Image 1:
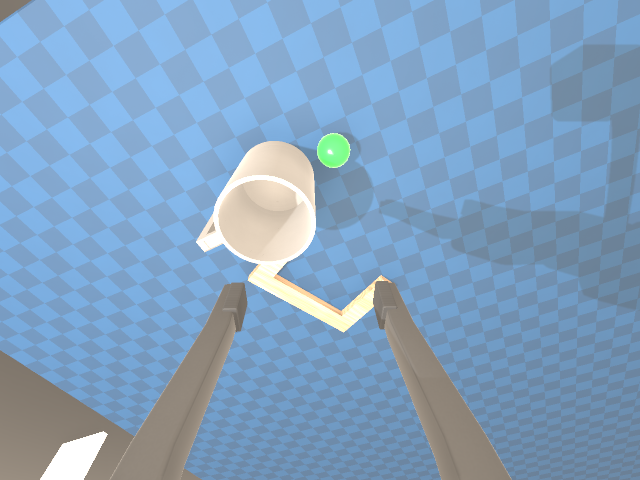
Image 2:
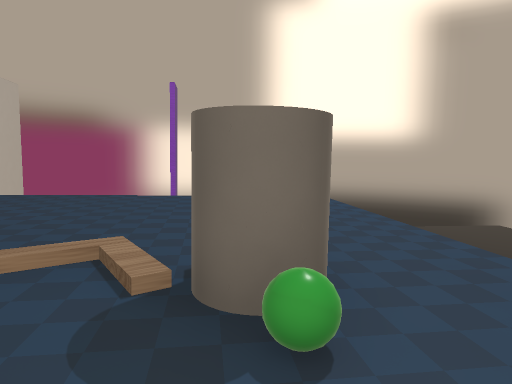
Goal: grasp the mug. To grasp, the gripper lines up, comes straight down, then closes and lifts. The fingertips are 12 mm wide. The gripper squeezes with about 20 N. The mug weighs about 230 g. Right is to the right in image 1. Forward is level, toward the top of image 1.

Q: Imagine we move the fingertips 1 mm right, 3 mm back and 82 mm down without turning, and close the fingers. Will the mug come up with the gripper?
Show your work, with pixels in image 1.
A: Open fingertips: (267, 223) and (355, 222)
Their height above the table: 101 mm
Way in: clear.
Between the pads: nothing. They close 3 mm short of it.
Answer: No
